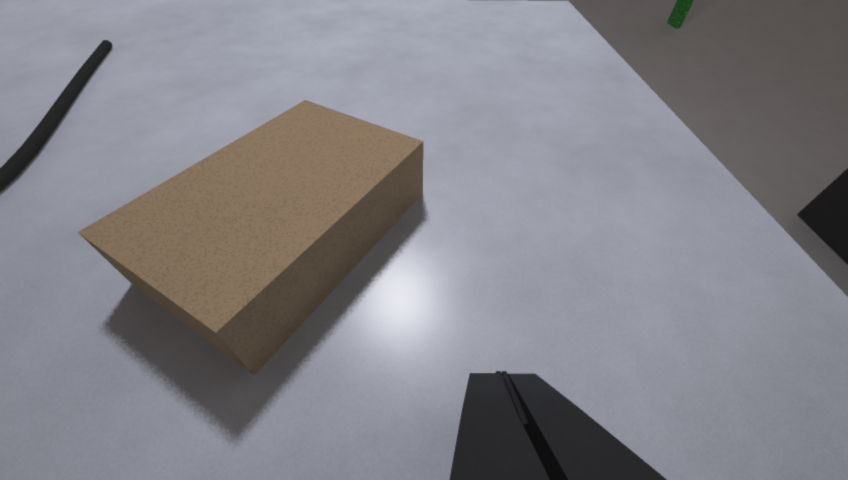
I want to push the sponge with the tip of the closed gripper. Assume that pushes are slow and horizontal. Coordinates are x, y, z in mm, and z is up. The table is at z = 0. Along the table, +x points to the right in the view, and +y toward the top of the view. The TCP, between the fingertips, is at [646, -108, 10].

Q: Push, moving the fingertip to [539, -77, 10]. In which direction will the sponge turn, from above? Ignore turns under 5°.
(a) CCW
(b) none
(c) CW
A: c

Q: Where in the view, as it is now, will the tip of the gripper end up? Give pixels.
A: [162, 288]

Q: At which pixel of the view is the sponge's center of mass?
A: [285, 208]

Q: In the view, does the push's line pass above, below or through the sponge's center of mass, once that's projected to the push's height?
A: Below it
